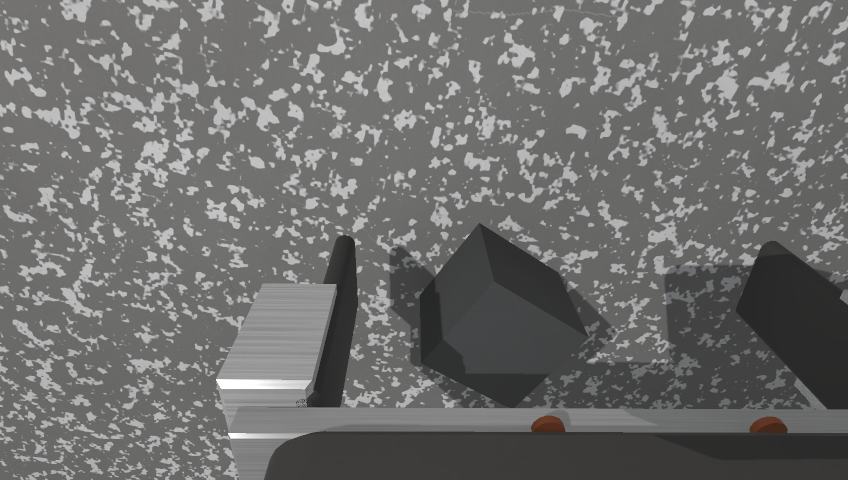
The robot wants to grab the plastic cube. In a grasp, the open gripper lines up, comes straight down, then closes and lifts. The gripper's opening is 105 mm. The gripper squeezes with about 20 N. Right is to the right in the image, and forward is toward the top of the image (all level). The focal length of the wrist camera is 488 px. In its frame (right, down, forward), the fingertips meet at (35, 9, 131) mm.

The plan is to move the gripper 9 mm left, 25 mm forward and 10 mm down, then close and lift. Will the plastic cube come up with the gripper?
No.

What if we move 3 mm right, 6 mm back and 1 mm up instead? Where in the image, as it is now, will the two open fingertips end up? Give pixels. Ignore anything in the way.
(367, 293) and (750, 297)
